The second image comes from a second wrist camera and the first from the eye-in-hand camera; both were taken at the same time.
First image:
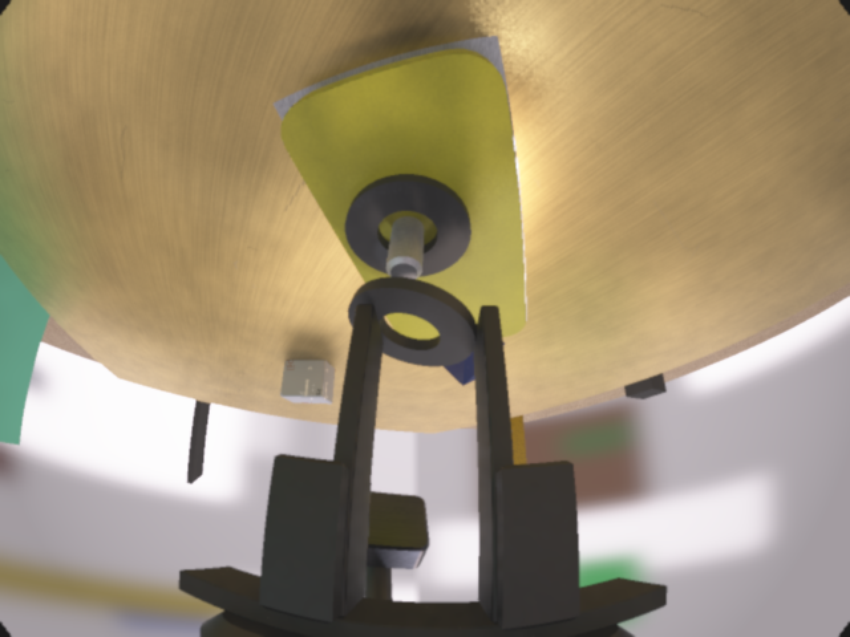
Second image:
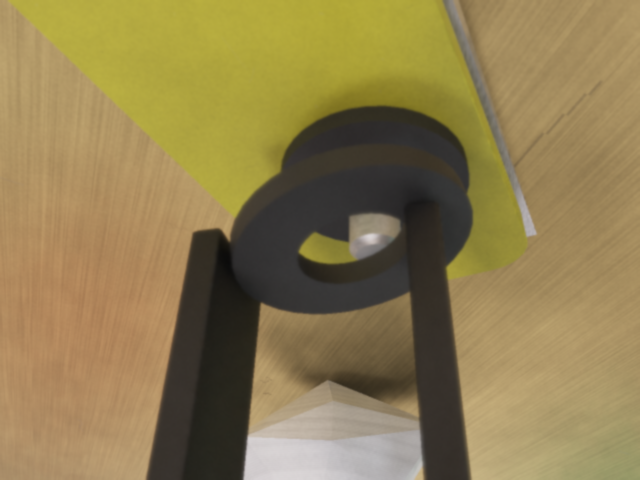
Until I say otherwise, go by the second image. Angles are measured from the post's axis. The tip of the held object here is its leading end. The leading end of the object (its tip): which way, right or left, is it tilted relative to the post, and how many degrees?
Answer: Left, 12°
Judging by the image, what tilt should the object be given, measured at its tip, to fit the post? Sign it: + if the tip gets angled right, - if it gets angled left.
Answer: 12°
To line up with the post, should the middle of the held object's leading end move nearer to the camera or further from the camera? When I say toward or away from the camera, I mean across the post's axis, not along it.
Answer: further
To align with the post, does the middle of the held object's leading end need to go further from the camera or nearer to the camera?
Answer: further
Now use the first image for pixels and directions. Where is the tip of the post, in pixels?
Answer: (403, 272)
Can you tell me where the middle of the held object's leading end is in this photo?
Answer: (413, 321)
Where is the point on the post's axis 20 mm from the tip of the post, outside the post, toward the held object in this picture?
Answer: (398, 333)
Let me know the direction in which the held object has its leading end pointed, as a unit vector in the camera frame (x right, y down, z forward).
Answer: [0.24, -0.79, 0.57]
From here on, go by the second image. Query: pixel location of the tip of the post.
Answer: (375, 254)
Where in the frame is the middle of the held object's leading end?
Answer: (348, 230)
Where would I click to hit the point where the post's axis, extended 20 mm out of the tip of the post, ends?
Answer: (378, 350)
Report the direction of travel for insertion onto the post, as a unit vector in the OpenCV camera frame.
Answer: [0.03, -0.82, 0.57]
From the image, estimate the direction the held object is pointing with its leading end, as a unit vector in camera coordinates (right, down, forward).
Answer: [-0.19, -0.79, 0.59]
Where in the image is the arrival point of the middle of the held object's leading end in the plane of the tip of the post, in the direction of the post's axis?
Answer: (348, 205)
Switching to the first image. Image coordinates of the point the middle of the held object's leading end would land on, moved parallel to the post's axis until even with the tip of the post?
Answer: (414, 307)
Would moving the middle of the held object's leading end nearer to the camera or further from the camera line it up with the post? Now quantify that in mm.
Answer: nearer, 16 mm
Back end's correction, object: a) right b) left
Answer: a
